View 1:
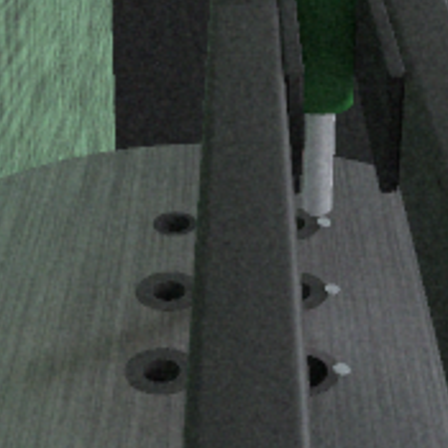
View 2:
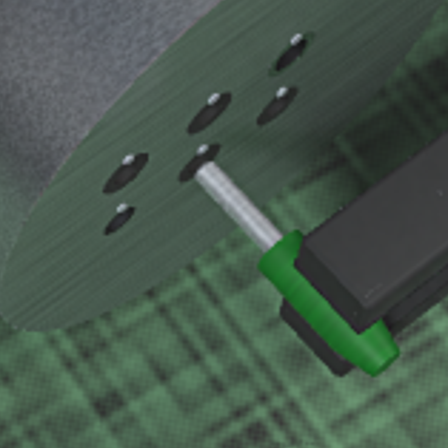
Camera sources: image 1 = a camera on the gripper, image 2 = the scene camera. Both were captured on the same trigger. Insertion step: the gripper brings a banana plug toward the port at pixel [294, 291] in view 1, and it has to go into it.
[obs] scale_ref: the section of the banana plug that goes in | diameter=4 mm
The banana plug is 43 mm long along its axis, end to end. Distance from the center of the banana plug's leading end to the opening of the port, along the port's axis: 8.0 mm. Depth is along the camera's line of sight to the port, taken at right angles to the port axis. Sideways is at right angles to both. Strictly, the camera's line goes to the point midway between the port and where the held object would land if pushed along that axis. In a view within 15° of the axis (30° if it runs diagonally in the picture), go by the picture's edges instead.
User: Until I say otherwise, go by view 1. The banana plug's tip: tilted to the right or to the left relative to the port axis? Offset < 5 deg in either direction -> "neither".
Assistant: neither
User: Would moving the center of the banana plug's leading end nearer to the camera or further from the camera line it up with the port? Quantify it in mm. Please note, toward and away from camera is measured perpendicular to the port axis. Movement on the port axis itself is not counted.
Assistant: Nearer, 9.0 mm
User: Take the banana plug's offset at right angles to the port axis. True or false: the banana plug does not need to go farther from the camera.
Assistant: True
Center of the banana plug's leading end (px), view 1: (317, 210)
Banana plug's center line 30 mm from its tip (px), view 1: (323, 19)
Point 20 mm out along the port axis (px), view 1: (297, 170)
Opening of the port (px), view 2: (209, 113)
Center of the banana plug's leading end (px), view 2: (202, 168)
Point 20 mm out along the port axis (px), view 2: (292, 200)
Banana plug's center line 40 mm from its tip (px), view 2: (375, 352)
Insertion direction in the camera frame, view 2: [-0.62, -0.72, 0.31]
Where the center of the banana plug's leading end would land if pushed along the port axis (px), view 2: (169, 133)
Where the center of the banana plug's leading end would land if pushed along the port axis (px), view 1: (315, 255)
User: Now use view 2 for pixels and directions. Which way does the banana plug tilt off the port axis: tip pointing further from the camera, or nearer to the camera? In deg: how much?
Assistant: 0.0 deg
